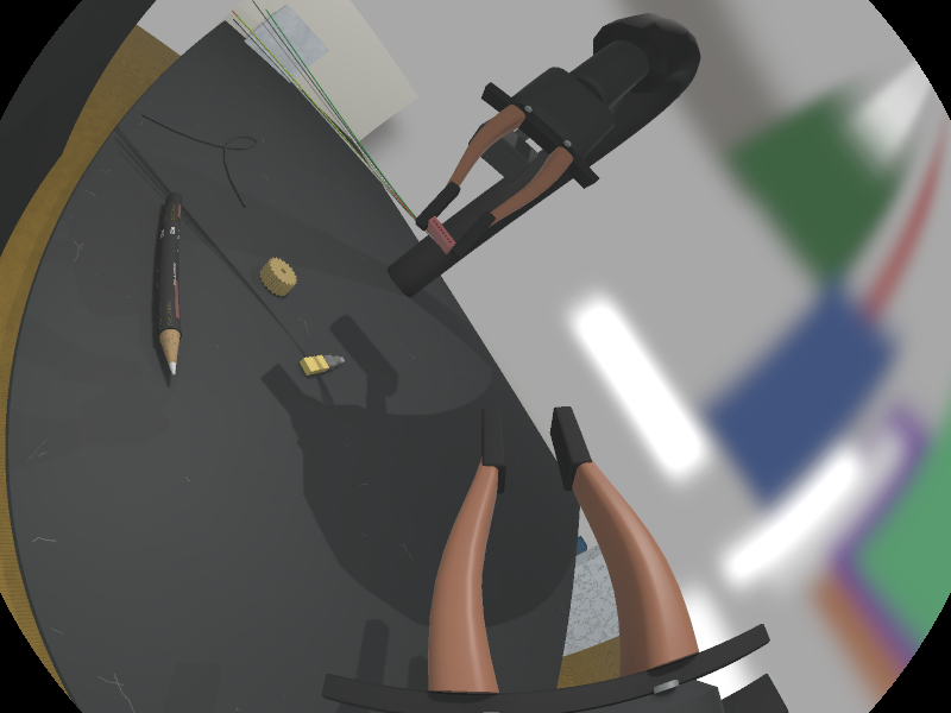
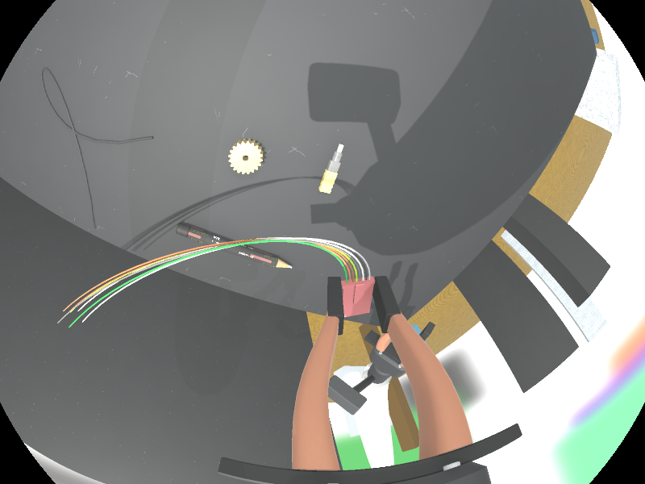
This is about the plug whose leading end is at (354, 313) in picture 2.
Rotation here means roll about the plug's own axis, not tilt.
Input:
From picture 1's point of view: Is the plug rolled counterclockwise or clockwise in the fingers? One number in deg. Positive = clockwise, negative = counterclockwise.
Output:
+12.7
